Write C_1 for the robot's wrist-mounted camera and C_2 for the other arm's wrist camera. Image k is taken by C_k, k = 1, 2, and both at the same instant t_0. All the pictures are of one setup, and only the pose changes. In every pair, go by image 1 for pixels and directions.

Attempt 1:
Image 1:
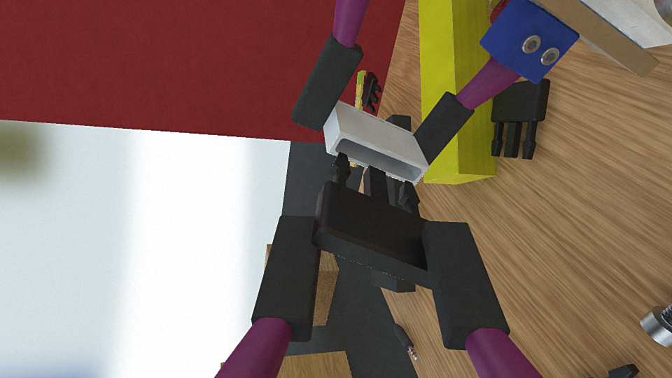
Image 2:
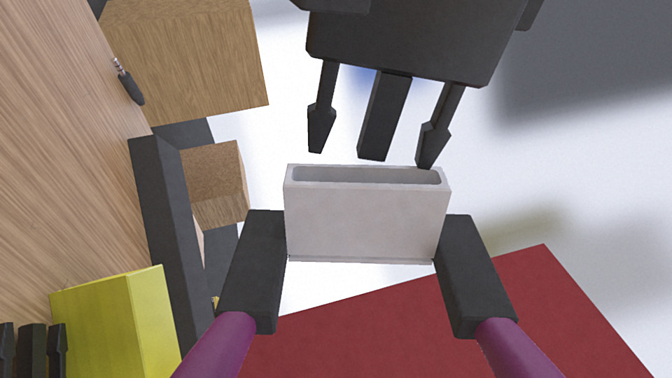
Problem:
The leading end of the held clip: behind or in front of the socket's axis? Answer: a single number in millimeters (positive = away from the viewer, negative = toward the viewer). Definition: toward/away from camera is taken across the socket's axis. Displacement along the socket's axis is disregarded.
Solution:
1.8
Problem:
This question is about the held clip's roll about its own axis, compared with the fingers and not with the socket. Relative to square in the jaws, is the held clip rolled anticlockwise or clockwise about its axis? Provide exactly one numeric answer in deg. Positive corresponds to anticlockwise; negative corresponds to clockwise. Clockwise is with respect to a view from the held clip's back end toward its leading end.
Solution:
-24
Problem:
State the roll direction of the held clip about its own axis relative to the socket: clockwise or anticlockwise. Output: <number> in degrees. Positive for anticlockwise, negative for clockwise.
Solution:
3
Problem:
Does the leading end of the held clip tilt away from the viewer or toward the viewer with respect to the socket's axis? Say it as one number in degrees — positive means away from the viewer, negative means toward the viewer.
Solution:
8
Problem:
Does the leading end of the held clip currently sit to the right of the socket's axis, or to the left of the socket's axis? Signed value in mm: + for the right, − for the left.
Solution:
-2.9
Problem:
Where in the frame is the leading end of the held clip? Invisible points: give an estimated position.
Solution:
(374, 172)

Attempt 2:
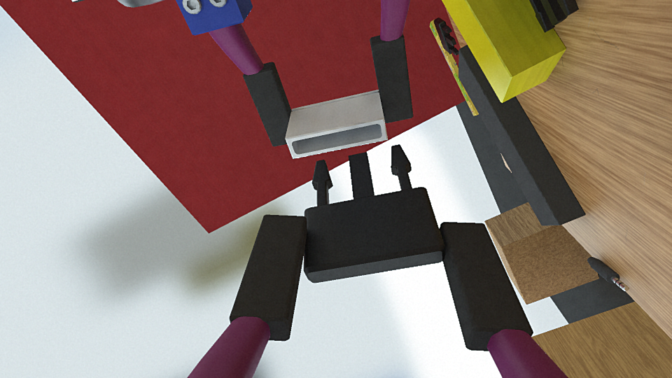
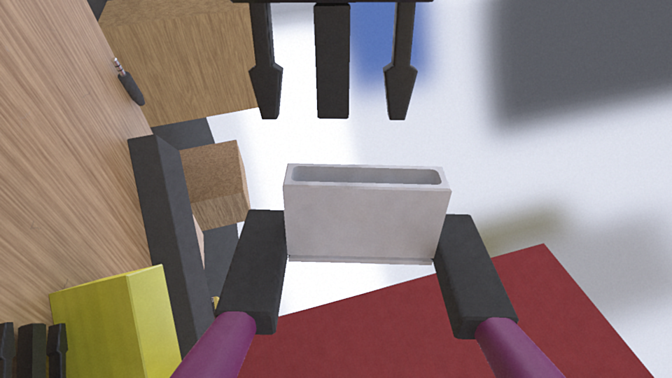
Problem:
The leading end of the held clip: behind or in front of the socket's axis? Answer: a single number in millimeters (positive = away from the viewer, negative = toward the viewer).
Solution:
-1.1
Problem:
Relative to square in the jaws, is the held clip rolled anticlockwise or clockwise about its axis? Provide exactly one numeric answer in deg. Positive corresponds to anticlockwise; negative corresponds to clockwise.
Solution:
13
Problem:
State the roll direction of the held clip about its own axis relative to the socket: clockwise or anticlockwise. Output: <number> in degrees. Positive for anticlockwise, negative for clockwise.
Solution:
-1
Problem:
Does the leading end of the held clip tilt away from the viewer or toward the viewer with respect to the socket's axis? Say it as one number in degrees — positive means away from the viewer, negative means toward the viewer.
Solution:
-7
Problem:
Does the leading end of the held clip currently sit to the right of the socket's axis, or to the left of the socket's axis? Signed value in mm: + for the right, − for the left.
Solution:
7.0
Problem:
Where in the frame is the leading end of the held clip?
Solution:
(358, 157)

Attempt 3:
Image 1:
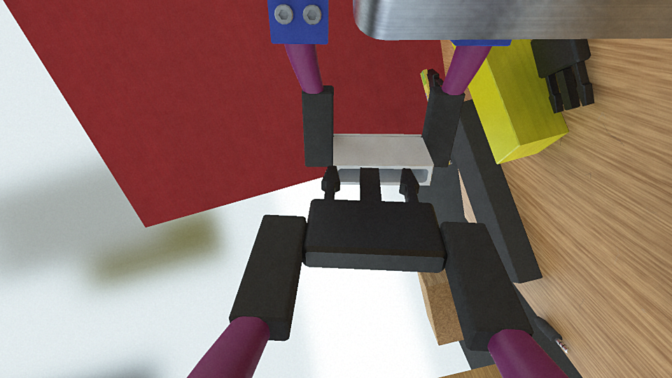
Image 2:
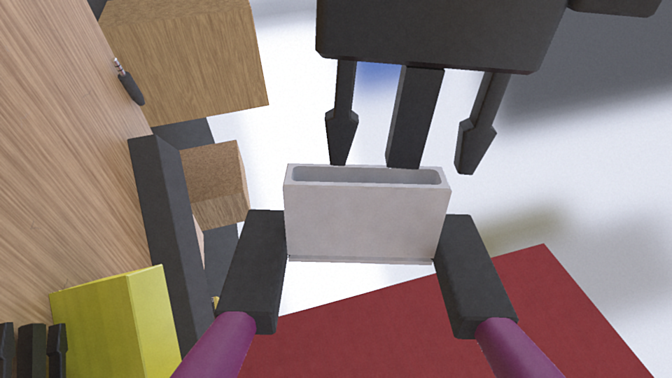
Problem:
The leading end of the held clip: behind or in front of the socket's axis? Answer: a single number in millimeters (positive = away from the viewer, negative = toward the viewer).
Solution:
-6.7
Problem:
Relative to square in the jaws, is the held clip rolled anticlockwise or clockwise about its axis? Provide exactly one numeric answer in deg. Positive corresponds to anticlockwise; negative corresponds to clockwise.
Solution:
0
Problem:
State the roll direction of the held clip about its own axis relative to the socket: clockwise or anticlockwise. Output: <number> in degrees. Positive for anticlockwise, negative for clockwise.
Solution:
0
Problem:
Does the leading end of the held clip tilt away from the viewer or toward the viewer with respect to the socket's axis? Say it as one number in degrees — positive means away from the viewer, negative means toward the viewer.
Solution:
2
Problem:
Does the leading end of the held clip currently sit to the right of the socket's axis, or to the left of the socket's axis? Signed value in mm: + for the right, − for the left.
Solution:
-4.3
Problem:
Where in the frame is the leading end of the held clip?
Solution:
(368, 172)
